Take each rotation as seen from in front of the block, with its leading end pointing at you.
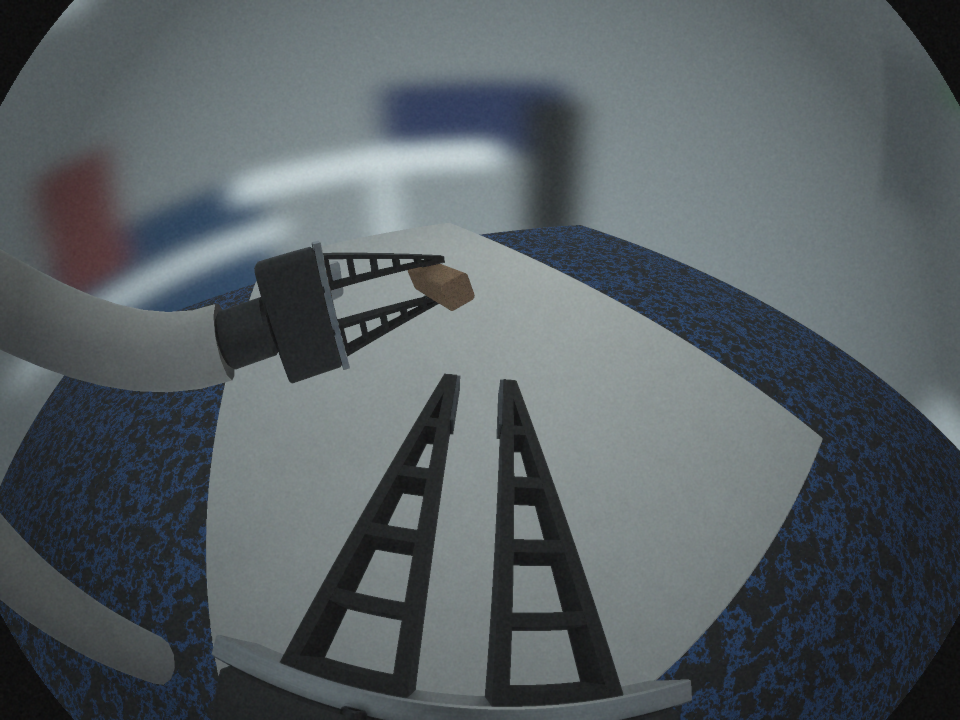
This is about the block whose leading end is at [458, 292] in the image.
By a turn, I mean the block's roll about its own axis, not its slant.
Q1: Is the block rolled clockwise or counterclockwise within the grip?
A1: counterclockwise

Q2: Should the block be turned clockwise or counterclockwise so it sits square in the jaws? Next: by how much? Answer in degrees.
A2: clockwise, 15 degrees

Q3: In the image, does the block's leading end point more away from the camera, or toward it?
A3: toward
